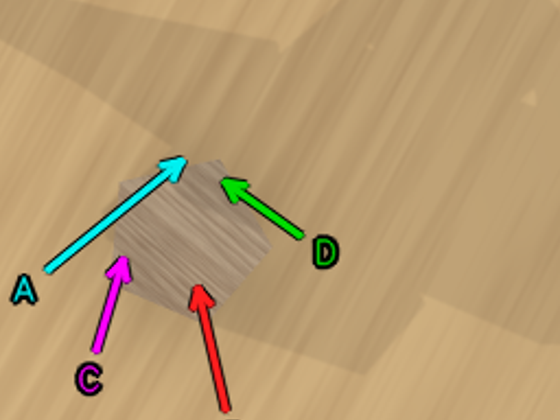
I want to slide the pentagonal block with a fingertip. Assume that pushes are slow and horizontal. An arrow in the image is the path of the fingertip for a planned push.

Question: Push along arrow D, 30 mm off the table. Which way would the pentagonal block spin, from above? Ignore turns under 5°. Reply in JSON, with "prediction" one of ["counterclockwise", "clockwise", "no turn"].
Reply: {"prediction": "counterclockwise"}
